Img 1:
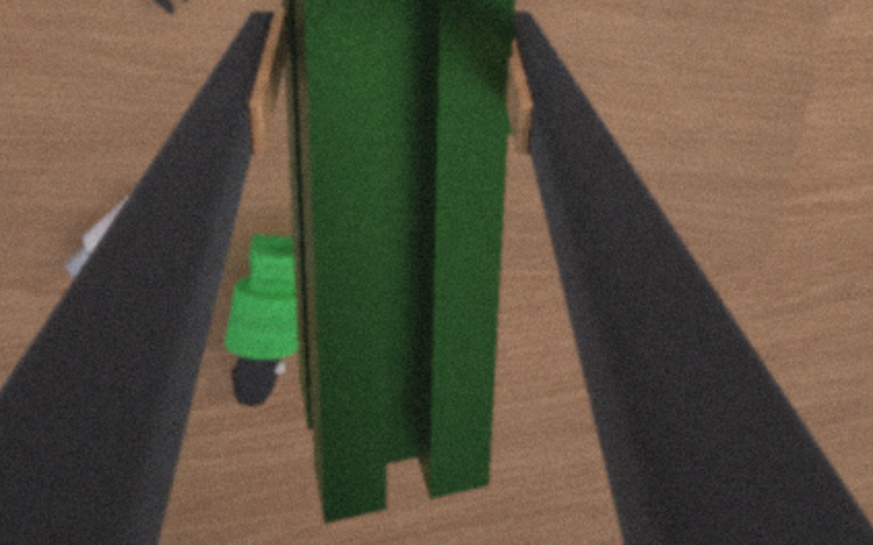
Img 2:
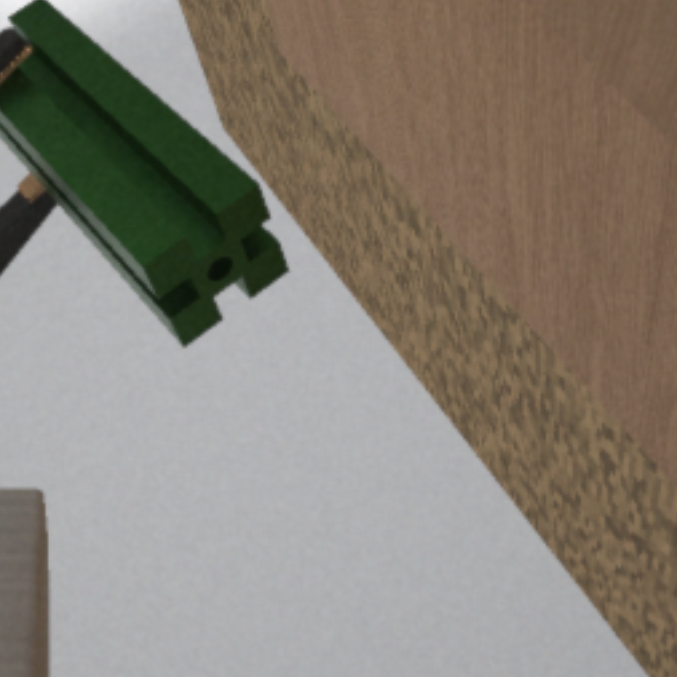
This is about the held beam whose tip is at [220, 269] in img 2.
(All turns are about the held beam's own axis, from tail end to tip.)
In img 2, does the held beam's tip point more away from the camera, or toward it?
Toward
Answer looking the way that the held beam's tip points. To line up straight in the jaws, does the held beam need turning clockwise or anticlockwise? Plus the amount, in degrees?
13° clockwise
